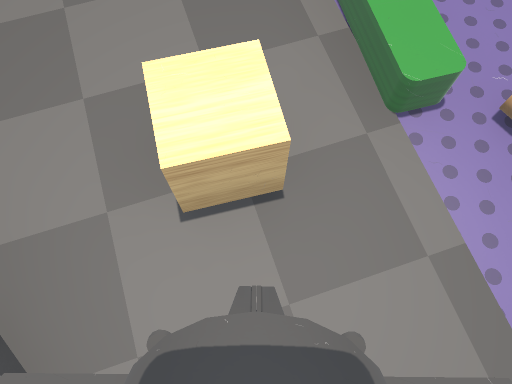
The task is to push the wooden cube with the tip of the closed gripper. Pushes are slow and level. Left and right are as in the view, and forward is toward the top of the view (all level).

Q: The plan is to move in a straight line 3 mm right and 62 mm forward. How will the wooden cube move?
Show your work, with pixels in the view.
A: The push goes from [256, 290] to [264, 129].
In the view, it goes mostly up.
The center of mass is at [218, 131].
The push's line passes right of the center of mass.
Pushing up, right of the center of mass, turns it counterclockwise.
Answer: It slides, and turns counterclockwise by about 30° (seen from above).
